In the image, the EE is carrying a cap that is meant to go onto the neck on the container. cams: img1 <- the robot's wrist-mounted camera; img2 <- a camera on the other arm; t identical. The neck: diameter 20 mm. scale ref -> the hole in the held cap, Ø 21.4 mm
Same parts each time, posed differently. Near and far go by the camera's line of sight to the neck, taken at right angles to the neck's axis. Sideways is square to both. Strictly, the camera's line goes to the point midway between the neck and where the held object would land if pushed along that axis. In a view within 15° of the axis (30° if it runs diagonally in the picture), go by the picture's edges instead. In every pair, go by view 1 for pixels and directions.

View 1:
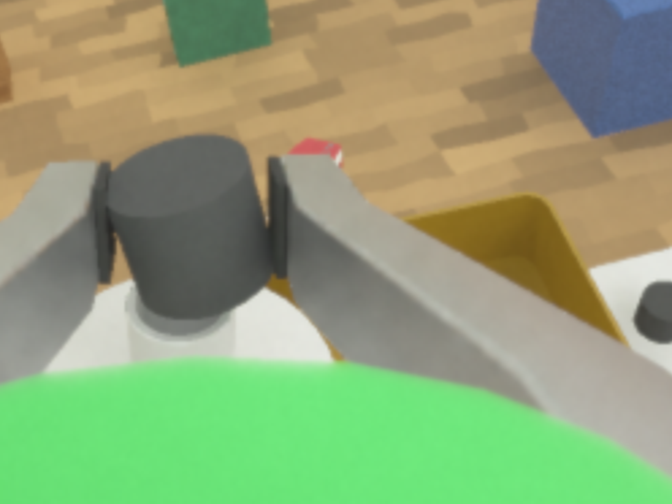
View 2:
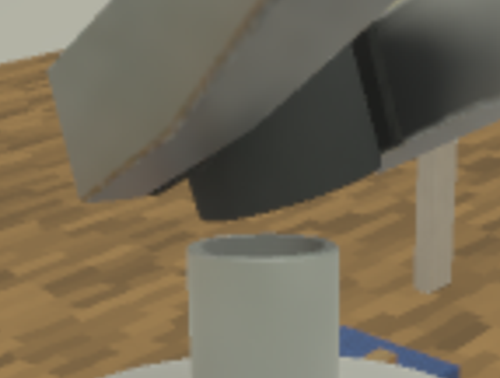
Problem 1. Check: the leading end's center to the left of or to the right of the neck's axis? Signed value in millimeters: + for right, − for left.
+4.9
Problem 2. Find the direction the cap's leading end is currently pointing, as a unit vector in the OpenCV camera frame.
[0.25, 0.82, 0.52]

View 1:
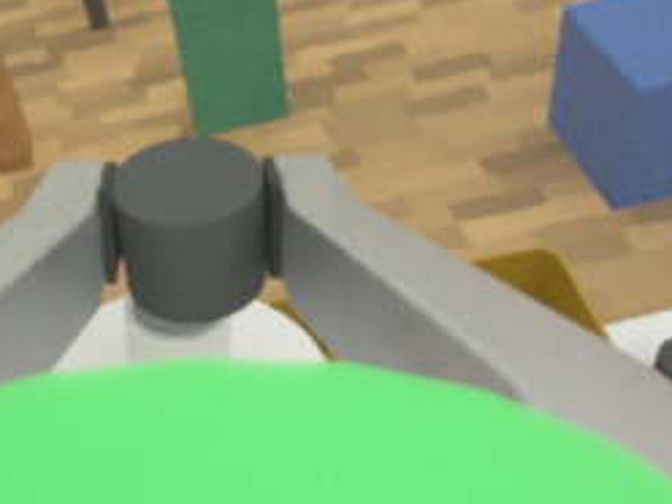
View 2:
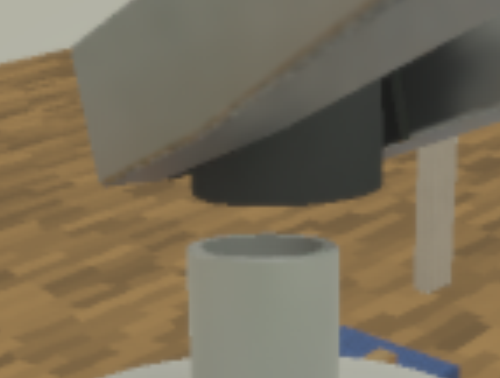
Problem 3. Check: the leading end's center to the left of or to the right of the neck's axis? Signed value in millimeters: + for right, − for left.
+3.9
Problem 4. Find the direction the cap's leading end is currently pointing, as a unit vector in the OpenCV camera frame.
[0.07, 0.79, 0.61]

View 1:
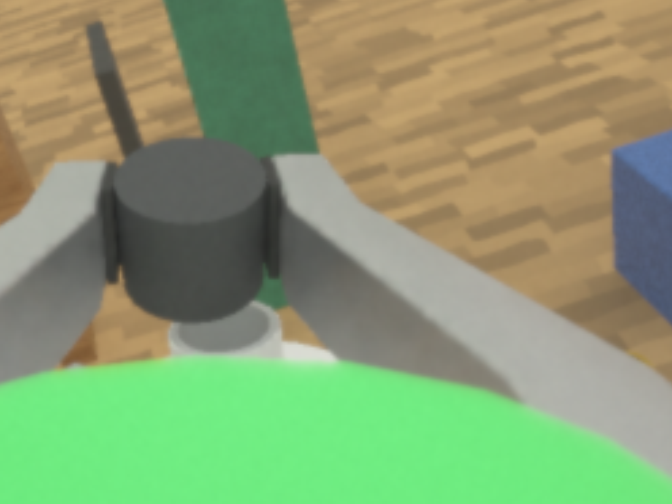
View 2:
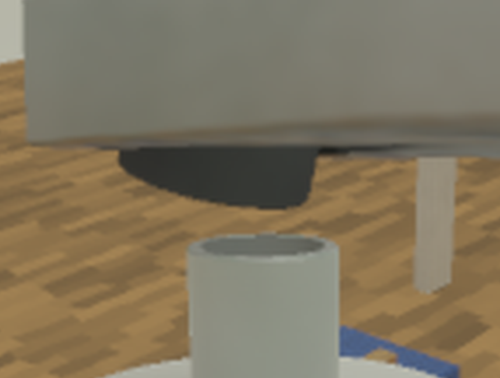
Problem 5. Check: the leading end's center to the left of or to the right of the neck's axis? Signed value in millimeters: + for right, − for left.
-4.1
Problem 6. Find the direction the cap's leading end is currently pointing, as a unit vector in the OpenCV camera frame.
[0.02, 0.80, 0.59]

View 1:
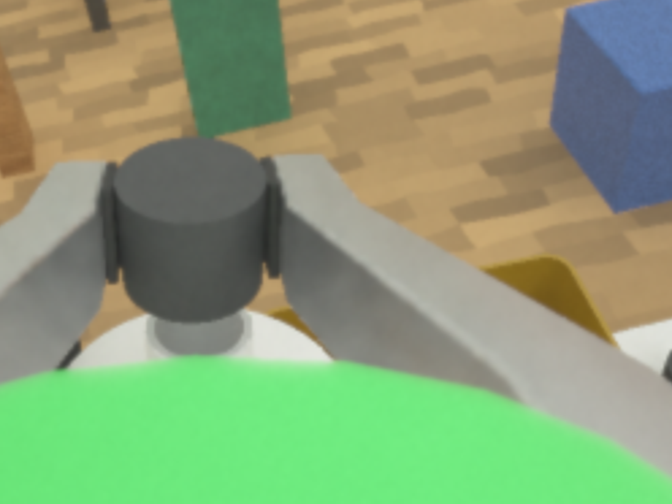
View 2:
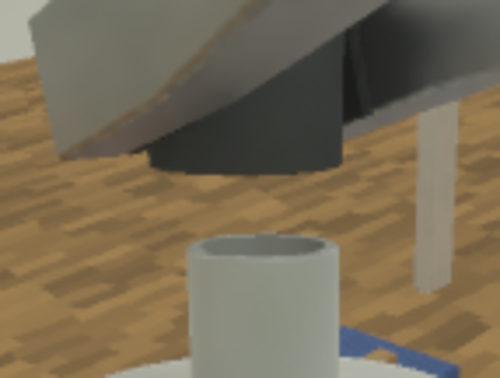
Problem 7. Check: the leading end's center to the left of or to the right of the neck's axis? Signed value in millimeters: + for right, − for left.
-0.8
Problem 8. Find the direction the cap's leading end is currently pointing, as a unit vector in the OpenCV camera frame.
[0.01, 0.80, 0.59]

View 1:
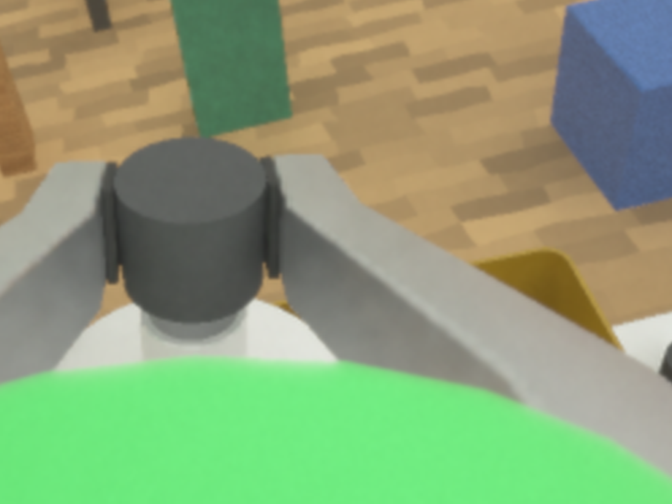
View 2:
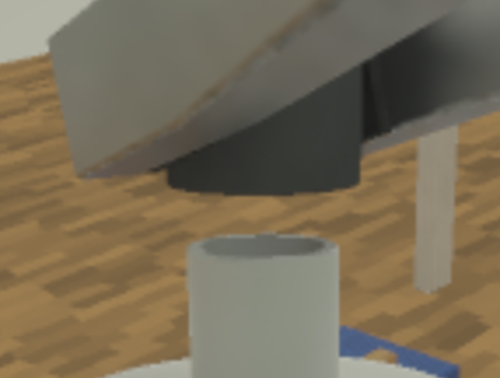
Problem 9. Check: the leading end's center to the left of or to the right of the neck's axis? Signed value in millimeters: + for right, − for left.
+0.2
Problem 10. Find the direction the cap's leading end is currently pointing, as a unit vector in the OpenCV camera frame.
[0.02, 0.80, 0.59]

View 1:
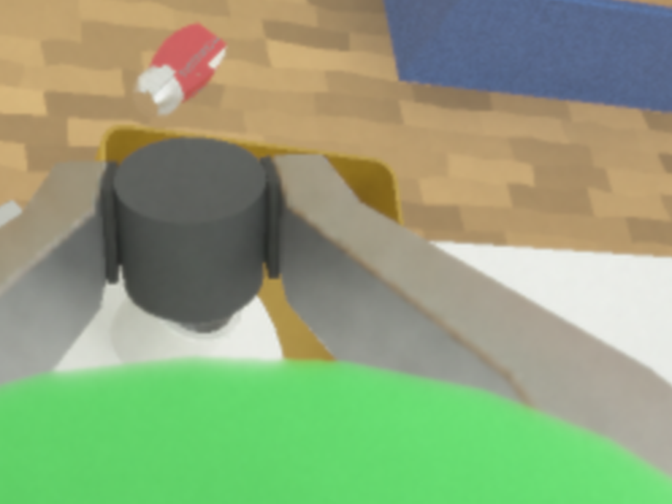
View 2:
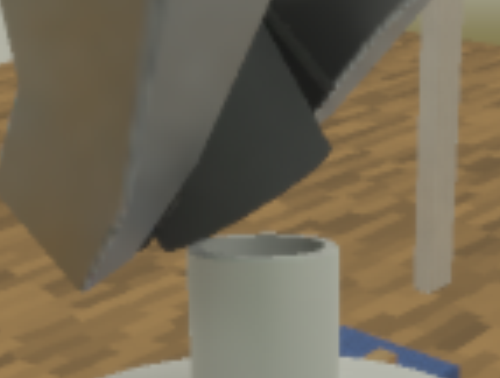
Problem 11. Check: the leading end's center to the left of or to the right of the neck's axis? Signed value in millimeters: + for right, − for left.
-2.2
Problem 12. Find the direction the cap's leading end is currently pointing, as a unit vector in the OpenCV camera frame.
[0.02, 0.80, 0.59]
